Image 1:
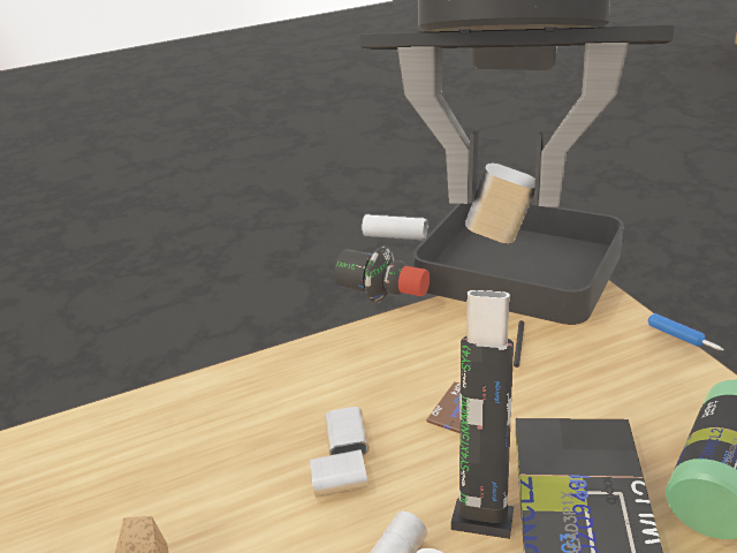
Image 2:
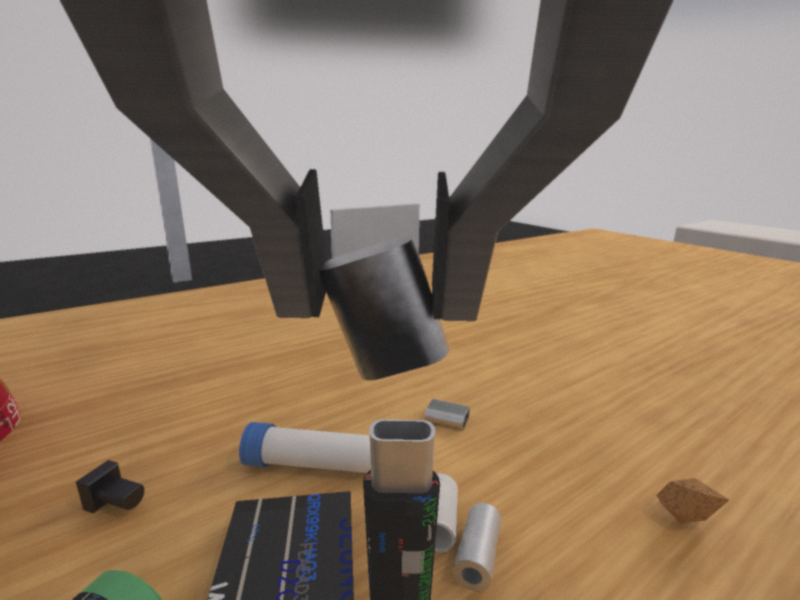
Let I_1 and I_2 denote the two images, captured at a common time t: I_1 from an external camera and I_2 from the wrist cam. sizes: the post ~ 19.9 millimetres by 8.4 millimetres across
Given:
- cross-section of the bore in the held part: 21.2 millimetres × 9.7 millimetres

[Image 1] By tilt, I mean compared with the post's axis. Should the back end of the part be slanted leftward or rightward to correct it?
It should be slanted leftward.
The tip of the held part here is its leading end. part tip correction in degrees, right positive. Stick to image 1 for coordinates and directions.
17
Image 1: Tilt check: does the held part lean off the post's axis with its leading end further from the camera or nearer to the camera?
further
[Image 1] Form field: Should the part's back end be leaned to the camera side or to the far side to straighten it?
The back end should be leaned 16° to the far side.
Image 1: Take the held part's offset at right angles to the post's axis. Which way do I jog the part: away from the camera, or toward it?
toward
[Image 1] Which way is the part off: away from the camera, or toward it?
away
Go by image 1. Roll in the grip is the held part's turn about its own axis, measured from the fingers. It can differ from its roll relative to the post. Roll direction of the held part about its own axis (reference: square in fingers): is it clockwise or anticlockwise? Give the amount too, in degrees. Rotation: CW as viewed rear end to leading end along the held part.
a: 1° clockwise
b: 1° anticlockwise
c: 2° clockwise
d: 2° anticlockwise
c
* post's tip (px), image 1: [488, 294]
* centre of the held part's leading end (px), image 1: [489, 231]
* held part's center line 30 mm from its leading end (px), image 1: [511, 176]
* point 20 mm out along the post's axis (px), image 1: [489, 253]
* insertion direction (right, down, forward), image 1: [0.03, 0.94, 0.34]
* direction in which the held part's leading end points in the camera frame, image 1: [-0.23, 0.77, 0.60]
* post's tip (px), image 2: [402, 430]
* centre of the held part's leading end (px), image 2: [404, 361]
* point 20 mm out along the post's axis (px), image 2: [402, 379]
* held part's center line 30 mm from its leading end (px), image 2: [365, 253]
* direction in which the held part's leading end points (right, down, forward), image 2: [0.31, 0.90, 0.31]
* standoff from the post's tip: 29.9 mm
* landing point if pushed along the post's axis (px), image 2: [403, 440]
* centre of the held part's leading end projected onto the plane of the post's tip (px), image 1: [488, 291]
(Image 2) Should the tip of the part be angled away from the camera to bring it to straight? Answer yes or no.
yes
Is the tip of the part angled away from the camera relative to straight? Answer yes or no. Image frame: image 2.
no
